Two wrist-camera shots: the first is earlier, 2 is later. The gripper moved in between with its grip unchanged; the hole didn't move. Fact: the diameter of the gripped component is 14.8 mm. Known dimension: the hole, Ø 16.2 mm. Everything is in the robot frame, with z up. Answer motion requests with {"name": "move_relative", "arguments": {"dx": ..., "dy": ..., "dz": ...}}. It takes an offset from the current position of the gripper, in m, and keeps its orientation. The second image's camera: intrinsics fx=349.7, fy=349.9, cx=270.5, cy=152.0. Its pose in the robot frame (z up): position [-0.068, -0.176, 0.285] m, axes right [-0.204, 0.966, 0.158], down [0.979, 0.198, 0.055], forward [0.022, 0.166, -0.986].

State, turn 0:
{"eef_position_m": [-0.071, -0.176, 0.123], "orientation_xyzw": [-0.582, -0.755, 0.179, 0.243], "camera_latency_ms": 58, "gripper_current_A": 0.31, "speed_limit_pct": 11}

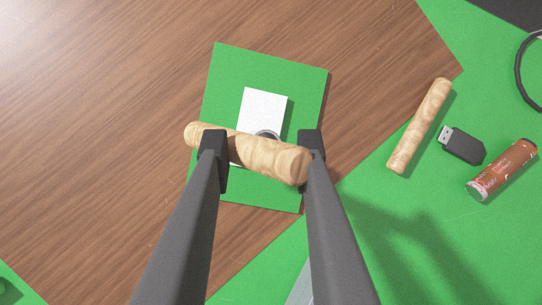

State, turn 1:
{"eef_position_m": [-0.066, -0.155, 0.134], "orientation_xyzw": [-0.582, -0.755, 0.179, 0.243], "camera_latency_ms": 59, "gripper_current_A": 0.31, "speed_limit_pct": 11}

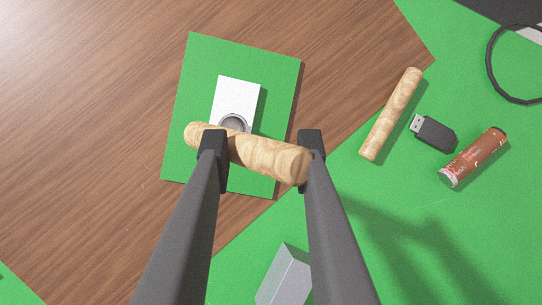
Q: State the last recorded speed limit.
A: 11%

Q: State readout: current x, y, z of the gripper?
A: [-0.066, -0.155, 0.134]

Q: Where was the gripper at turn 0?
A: [-0.071, -0.176, 0.123]

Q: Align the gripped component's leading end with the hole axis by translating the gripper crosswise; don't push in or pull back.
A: {"name": "move_relative", "arguments": {"dx": -0.007, "dy": 0.021, "dz": 0.000}}
